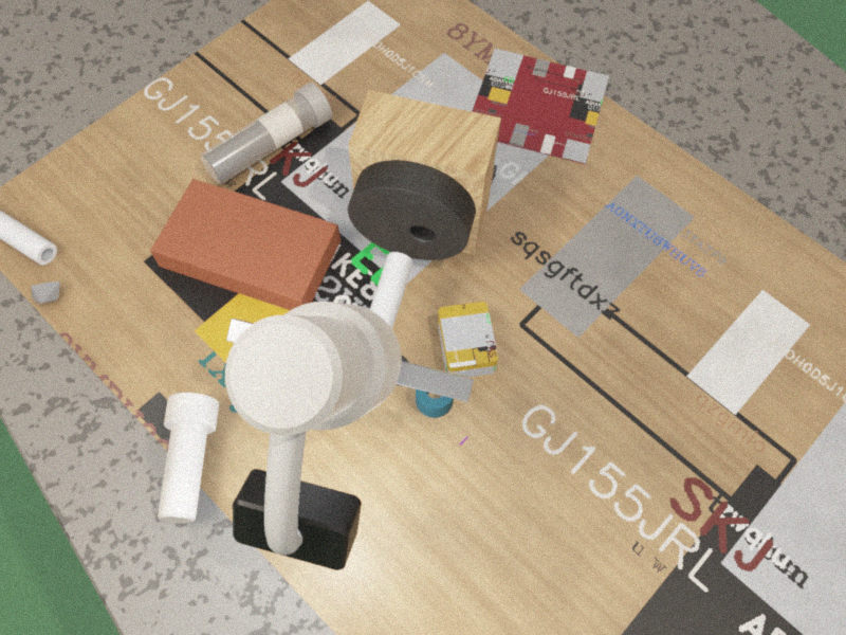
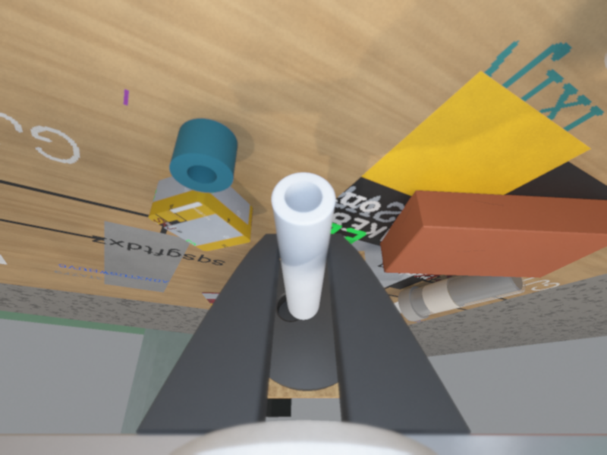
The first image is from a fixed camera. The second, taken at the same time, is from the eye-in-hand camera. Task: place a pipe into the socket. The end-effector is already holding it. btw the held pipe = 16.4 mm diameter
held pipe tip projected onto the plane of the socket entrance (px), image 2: (303, 315)
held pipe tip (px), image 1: (400, 259)
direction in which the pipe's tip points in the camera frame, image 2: [0.00, 0.49, 0.87]
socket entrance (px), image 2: (290, 306)

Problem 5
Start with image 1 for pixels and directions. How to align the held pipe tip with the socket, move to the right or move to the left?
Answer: right

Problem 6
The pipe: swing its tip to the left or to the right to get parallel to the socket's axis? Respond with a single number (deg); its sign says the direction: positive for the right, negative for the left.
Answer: -0.2

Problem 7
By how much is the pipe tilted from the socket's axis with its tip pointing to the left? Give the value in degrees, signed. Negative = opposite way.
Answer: -0.2
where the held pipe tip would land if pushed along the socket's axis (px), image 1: (410, 227)
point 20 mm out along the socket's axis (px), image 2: (289, 296)
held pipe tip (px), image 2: (303, 303)
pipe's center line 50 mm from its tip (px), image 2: (303, 267)
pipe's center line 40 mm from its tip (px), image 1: (382, 315)
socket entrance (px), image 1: (422, 234)
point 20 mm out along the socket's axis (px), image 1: (414, 260)

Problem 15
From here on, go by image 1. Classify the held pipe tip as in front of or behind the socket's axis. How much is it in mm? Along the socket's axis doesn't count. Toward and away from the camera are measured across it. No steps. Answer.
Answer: in front, 4.0 mm

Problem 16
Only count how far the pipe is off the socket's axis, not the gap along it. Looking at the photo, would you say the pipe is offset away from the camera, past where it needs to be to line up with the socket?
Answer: No
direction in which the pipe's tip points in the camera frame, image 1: [0.26, -0.87, 0.42]

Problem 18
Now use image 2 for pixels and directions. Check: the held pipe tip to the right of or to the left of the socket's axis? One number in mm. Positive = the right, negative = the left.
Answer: +7.7

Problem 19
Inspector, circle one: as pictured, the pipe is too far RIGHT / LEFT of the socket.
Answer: Right
